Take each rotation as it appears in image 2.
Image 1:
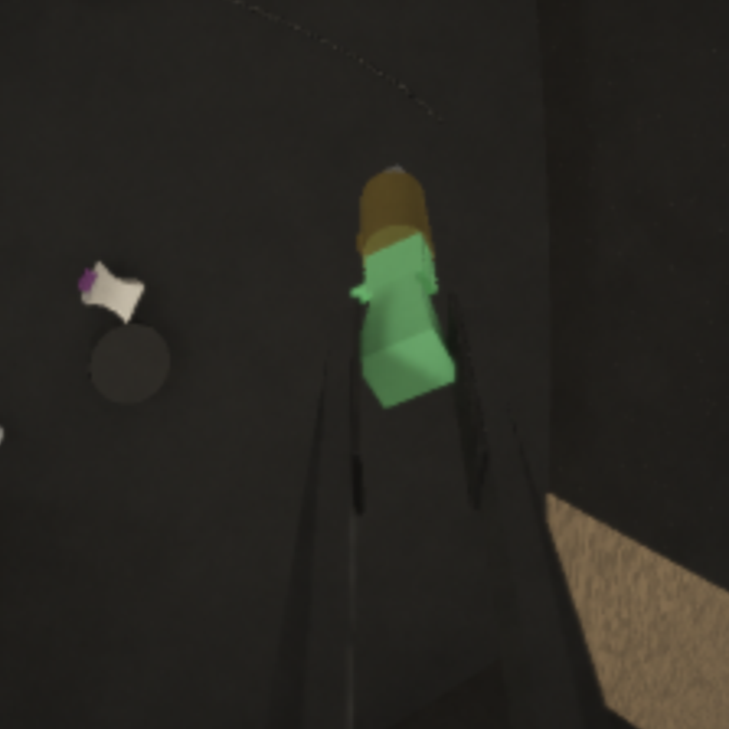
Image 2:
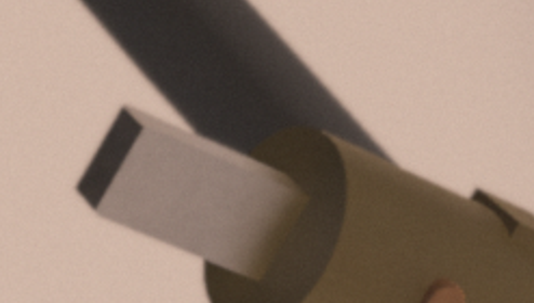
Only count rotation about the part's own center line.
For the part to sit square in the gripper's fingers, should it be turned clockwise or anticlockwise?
anticlockwise
